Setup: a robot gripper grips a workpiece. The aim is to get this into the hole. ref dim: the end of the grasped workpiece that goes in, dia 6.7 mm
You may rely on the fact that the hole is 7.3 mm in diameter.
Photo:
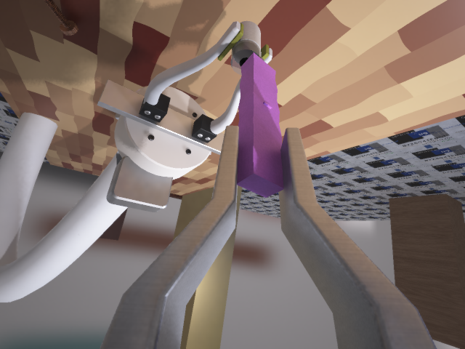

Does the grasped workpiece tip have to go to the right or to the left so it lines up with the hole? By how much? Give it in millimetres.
Left, 6.7 mm
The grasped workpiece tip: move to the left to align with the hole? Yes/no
Yes
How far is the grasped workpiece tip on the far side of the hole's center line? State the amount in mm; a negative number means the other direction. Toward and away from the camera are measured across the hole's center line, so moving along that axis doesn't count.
-2.0
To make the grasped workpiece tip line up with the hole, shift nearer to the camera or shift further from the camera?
Further
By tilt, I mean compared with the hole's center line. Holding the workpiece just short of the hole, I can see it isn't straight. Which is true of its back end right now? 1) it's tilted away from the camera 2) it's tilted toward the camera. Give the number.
2
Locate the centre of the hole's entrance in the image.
[245, 63]
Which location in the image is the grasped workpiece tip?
[258, 62]
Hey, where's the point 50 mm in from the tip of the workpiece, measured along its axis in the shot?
[259, 127]
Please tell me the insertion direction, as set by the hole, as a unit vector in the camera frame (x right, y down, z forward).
[0.04, -0.89, 0.46]
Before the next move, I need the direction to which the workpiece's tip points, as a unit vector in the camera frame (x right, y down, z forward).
[0.04, -0.82, 0.58]
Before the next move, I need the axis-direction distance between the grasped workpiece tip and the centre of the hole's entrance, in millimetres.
1.6 mm
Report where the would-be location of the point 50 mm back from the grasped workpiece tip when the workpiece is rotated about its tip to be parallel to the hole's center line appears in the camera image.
[258, 138]
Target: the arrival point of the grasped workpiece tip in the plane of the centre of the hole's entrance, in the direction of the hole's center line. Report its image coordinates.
[258, 60]
